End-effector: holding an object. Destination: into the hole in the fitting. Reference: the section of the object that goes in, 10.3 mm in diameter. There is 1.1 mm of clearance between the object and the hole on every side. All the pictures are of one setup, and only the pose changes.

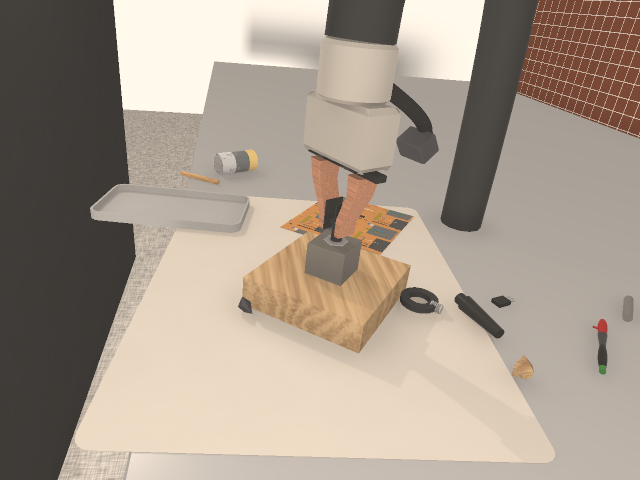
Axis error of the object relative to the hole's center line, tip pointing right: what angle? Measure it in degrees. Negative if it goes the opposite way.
0
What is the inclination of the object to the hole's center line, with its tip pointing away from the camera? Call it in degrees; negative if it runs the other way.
0
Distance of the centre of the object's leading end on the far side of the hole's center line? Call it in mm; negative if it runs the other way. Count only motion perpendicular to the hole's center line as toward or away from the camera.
0
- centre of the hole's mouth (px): (336, 239)
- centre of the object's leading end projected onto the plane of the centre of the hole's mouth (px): (336, 239)
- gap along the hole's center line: 0 mm

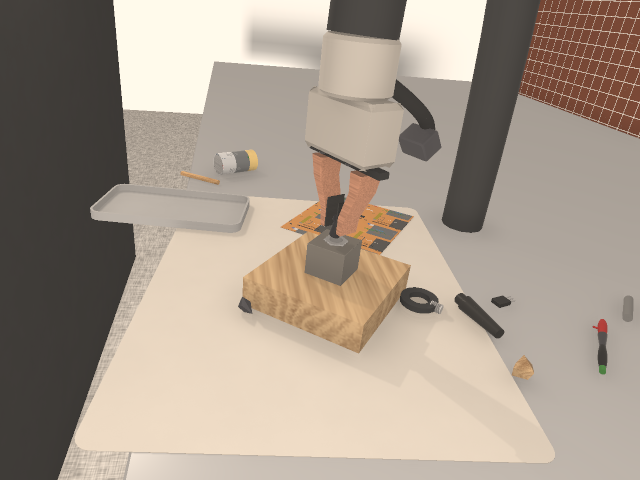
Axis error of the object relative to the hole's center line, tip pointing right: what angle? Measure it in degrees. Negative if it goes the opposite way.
-11
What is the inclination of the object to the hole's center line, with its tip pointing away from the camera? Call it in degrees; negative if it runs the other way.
14
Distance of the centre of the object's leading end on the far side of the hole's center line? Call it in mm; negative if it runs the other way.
1
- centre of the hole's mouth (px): (336, 239)
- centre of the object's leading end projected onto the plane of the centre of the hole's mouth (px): (333, 238)
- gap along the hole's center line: 4 mm

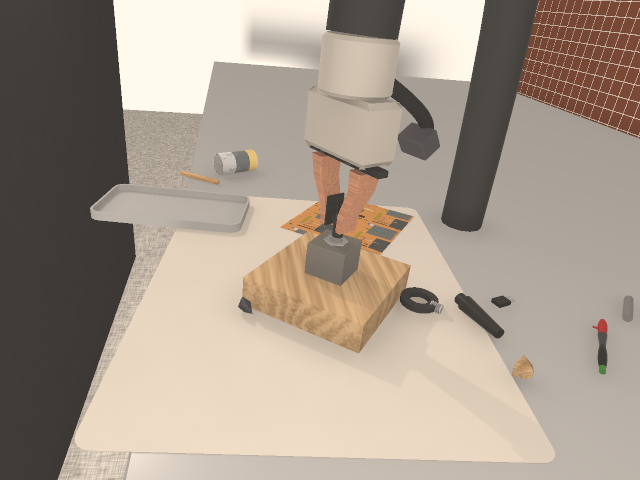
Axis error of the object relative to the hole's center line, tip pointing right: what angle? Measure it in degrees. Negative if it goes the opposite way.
0
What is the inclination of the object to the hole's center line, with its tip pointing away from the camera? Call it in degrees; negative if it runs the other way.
0
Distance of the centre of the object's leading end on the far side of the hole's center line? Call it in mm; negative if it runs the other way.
1
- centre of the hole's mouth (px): (336, 239)
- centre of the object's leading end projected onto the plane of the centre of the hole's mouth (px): (336, 239)
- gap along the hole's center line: 4 mm
